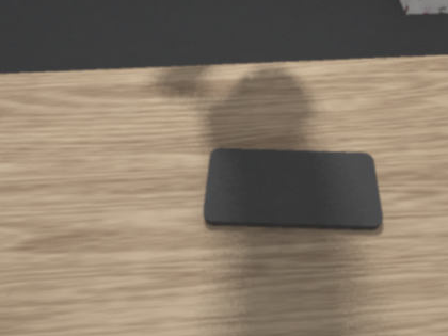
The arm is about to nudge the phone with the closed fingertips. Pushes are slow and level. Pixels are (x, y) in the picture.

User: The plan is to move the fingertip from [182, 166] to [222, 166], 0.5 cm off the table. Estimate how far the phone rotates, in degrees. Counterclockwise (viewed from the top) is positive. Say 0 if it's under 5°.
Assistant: 0
